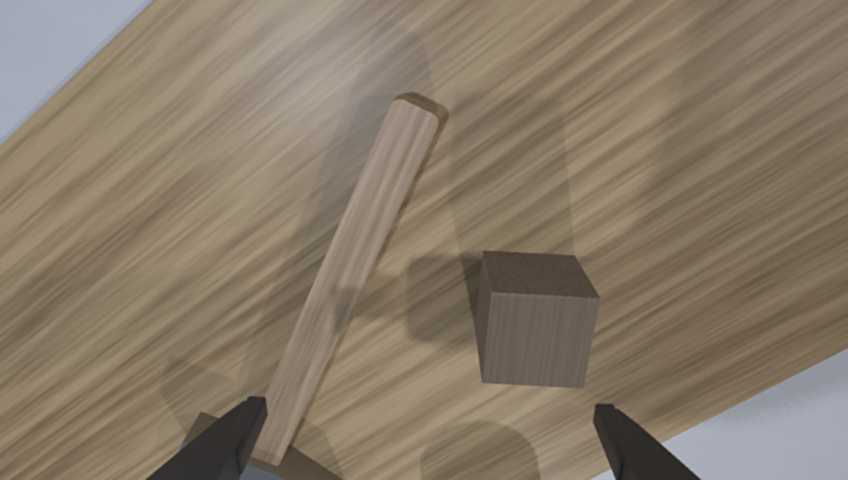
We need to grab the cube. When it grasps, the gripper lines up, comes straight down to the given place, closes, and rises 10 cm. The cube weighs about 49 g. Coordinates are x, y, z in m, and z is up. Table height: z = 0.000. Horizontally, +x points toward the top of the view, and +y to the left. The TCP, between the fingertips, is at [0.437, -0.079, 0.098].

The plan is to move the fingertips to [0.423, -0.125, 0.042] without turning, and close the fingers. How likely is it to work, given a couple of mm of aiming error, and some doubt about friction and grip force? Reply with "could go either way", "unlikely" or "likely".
could go either way

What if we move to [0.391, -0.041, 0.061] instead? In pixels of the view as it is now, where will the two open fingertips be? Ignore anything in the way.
[212, 437] and [462, 442]

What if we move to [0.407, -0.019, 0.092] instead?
[110, 463] and [404, 470]
